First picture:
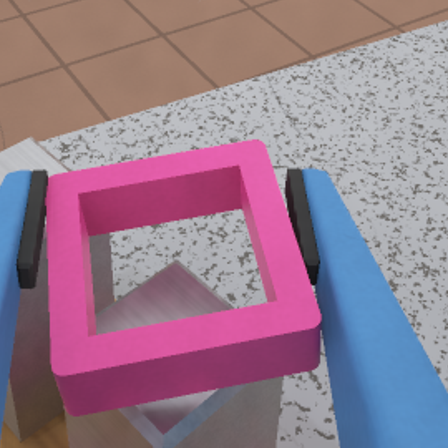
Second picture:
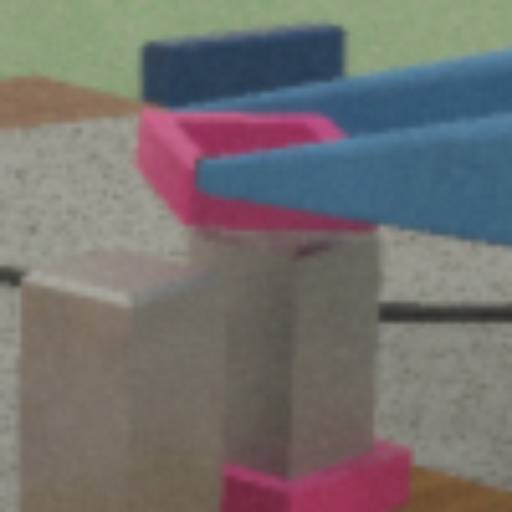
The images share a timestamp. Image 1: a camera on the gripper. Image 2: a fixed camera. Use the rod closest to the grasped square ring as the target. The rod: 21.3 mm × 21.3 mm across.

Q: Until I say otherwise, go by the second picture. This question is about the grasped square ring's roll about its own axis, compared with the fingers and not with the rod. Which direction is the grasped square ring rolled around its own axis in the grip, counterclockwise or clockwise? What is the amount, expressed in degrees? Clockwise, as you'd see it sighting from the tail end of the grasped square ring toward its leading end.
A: counterclockwise, 7°

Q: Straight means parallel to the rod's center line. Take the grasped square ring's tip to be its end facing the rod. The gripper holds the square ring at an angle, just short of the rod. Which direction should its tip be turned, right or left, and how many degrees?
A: Right, 6 degrees

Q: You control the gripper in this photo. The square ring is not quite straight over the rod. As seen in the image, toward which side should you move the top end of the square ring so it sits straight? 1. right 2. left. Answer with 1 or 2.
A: 2

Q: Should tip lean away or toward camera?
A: toward

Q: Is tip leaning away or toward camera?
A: away

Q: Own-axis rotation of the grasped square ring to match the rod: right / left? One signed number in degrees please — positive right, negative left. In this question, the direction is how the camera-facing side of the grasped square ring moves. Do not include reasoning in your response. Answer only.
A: +34

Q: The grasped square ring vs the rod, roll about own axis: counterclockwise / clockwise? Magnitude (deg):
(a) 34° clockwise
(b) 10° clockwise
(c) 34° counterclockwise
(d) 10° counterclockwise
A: a
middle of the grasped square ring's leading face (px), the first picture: [177, 286]
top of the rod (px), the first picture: [170, 340]
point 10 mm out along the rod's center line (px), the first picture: [169, 287]
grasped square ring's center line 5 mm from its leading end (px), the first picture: [173, 263]
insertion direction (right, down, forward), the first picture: [0.00, 0.83, 0.55]
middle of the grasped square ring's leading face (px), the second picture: [253, 198]
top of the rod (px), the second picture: [285, 227]
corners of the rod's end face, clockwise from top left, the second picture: [199, 227], [275, 207], [370, 227], [295, 247]
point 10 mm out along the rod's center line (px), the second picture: [287, 163]
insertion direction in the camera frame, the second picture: [0.01, 0.96, 0.27]
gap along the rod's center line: 4.5 mm
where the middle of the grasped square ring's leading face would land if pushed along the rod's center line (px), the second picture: [252, 226]
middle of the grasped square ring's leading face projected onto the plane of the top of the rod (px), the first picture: [177, 309]
